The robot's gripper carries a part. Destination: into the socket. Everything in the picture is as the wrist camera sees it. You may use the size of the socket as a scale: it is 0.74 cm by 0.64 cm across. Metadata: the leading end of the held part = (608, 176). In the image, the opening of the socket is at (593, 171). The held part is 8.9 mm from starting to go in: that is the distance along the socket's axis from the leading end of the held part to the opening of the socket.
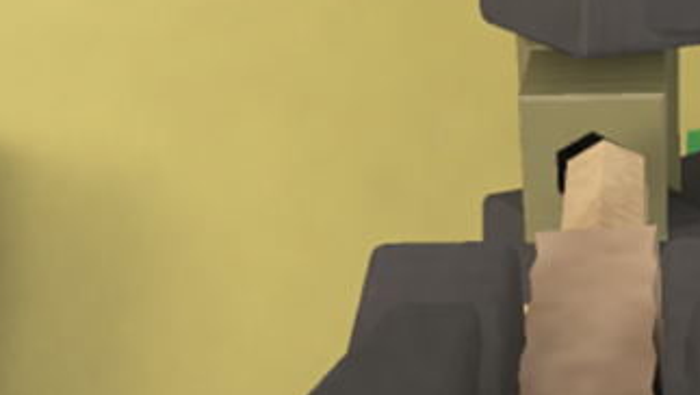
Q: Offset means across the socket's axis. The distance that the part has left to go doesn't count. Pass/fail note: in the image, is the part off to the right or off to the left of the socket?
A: Off to the right
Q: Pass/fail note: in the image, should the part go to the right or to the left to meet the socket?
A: To the left
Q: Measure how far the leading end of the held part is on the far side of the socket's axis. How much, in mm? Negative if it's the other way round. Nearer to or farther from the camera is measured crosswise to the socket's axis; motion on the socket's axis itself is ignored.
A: -2.9
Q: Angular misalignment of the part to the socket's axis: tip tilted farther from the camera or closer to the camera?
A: Closer
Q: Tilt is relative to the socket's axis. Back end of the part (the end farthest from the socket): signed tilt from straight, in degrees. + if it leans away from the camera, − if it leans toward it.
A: 12°
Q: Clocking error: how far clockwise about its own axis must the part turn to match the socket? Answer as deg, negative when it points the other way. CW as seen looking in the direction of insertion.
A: 3
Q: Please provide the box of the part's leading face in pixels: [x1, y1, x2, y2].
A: [568, 140, 646, 210]
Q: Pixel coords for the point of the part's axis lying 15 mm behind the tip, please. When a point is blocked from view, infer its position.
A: (601, 286)
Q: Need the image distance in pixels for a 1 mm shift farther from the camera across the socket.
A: 11.0
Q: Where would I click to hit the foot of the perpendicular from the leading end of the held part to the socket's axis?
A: (589, 209)
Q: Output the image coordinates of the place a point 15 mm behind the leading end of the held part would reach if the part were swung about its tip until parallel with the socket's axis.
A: (602, 249)
